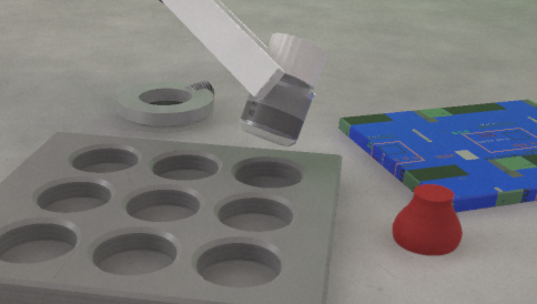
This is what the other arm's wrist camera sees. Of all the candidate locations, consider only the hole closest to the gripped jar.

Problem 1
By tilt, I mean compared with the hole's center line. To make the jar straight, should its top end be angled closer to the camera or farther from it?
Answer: It should be angled closer to the camera.

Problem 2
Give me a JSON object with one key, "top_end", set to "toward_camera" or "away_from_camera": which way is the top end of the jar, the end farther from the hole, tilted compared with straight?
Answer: {"top_end": "away_from_camera"}

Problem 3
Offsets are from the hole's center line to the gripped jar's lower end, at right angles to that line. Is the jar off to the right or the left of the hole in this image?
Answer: The left

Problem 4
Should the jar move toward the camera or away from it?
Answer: toward

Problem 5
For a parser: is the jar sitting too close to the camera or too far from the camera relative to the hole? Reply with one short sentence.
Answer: It is too far from the camera.

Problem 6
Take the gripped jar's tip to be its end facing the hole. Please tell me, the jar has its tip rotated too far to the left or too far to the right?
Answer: Too far to the left.
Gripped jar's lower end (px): (265, 138)
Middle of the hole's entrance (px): (268, 171)
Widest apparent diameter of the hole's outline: 68 px
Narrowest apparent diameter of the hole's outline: 28 px
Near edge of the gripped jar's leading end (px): (268, 138)
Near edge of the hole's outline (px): (268, 186)
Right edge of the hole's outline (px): (302, 172)
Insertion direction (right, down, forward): [-0.02, 0.84, 0.54]
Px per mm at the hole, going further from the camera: 1.2
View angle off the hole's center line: 66 degrees
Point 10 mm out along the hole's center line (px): (269, 144)
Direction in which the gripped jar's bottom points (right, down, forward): [-0.35, 0.93, 0.13]

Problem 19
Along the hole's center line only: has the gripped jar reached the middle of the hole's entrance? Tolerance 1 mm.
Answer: No
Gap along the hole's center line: 10.3 mm
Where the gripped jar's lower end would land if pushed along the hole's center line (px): (264, 165)
